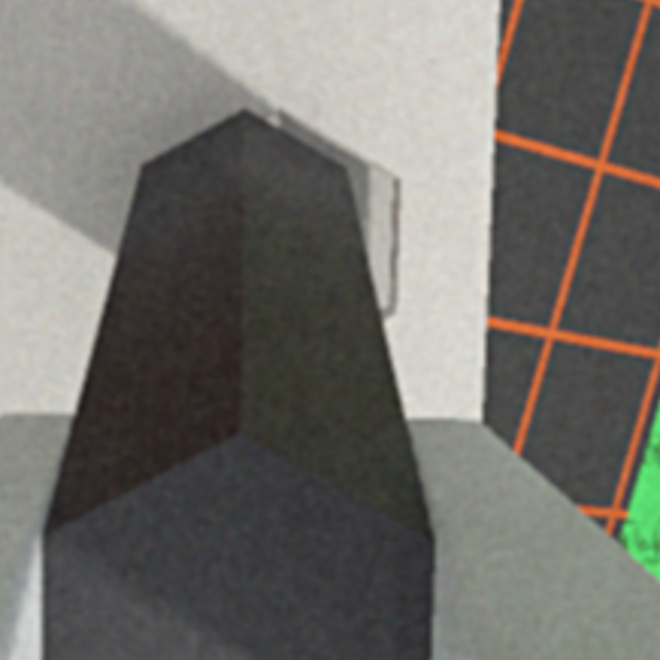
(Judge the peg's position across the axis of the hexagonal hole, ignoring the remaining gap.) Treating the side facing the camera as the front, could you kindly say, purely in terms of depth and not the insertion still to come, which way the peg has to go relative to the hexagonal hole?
Toward the back
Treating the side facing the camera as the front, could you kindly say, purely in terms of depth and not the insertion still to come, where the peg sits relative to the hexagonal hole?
In front of it
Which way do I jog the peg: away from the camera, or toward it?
away
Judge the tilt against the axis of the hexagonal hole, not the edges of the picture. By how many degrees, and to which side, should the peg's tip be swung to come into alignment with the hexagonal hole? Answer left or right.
2 degrees, left
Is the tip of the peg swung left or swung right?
It's swung right.
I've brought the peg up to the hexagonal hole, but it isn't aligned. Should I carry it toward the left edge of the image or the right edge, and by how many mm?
The right edge, 4 mm
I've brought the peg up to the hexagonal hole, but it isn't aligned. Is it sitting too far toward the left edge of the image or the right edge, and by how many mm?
The left edge, 4 mm
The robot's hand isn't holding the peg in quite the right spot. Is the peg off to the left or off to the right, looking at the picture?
It's off to the left.
